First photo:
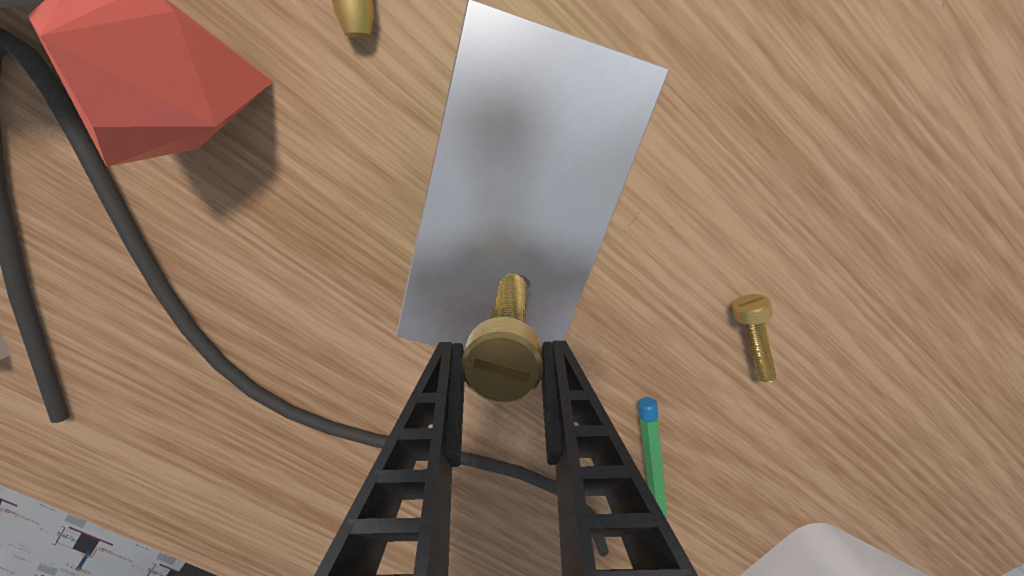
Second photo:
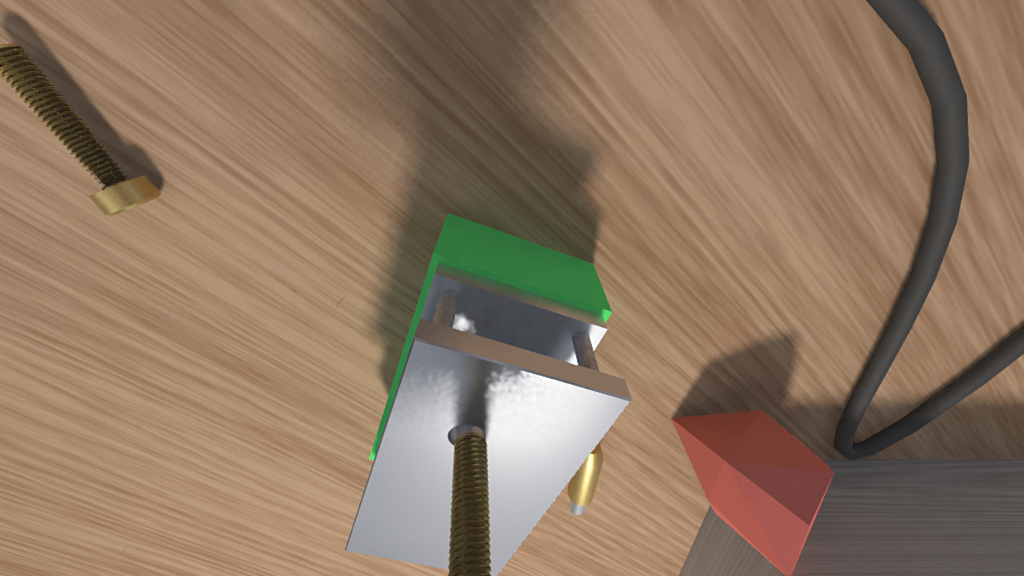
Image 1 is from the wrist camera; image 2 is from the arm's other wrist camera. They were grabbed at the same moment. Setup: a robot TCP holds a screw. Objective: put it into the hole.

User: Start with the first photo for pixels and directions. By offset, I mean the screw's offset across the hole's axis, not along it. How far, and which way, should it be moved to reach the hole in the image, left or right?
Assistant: 0.9 mm right
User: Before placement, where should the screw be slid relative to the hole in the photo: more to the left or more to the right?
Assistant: It should be slid more to the right.
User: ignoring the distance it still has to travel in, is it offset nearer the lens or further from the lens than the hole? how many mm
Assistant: nearer the lens, 1.2 mm
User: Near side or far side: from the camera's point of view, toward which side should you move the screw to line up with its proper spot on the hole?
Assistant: Far side
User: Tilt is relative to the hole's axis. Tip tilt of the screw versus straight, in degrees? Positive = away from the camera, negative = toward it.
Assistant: +2°
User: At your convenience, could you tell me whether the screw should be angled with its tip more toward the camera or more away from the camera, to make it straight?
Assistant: Toward
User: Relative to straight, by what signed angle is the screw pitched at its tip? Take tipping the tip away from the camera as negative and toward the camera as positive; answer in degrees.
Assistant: -2°
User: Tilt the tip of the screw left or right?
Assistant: Left
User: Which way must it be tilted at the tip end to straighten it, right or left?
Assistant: left
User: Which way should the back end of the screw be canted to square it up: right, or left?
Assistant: It should be canted right.
